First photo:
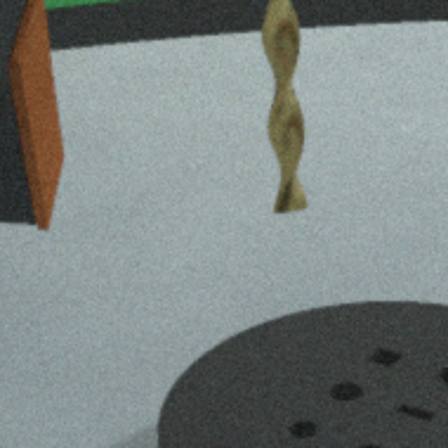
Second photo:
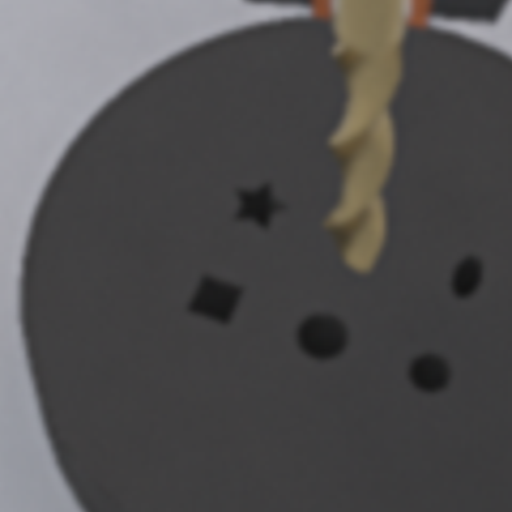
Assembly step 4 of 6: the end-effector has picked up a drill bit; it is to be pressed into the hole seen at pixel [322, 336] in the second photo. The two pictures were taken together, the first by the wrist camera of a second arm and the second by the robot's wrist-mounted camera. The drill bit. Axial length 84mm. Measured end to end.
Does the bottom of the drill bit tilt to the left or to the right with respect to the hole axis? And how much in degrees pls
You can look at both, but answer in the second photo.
0°

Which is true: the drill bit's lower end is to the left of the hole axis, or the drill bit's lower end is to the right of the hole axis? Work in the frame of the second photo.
right

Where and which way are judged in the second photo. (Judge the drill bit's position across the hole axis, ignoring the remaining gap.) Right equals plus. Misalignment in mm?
3.2 mm

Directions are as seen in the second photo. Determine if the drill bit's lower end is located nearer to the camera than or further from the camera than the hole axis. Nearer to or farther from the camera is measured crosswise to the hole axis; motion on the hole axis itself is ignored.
nearer

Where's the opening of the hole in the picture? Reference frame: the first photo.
x=346, y=391

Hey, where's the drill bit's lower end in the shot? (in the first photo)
x=290, y=208

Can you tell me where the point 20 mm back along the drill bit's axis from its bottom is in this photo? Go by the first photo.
x=284, y=110

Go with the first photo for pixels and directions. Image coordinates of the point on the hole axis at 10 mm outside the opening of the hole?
x=344, y=350

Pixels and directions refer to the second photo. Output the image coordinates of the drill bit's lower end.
x=352, y=248

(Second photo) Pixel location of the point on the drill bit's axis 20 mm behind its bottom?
x=359, y=163

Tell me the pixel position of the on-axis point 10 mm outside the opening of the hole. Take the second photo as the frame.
x=324, y=304

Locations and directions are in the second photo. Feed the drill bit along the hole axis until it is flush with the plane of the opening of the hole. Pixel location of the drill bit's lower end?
x=341, y=393

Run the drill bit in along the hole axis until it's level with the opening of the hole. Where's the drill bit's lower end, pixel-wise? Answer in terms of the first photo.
x=302, y=395
